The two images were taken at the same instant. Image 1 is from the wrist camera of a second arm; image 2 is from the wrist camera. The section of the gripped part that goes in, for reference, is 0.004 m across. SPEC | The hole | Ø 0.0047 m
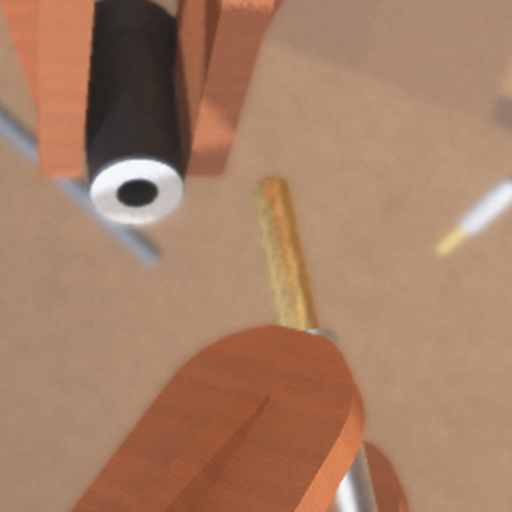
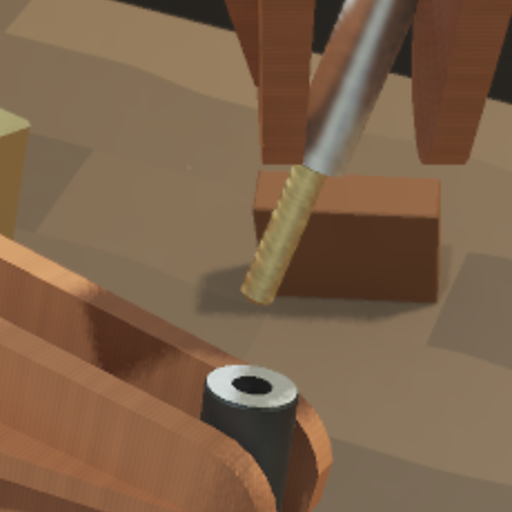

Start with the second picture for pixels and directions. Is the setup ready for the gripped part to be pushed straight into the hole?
No. Tilt the gripped part's tail end 15° to the left, pivoting on its leading end. Shift the gripped part 1.0 mm to the right and 14.4 mm toward the viewer. Then slide it straight in.
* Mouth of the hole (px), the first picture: (137, 192)
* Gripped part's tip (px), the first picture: (268, 182)
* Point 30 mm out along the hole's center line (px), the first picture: (159, 429)
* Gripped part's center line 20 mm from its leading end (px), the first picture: (307, 362)
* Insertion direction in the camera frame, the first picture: [-0.09, -0.89, 0.44]
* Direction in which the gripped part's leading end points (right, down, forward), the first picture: [-0.18, -0.96, 0.21]
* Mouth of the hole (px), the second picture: (252, 385)
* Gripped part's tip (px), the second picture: (255, 299)
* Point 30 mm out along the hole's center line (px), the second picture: (288, 118)
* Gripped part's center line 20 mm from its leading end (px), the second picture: (321, 144)
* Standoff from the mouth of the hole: 4.3 mm
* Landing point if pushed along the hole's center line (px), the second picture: (250, 332)
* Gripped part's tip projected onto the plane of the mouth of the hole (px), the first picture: (264, 150)
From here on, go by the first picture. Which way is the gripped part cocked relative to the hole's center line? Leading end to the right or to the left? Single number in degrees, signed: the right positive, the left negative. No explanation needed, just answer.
-4
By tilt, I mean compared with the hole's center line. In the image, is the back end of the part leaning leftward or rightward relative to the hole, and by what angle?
Rightward, 4°
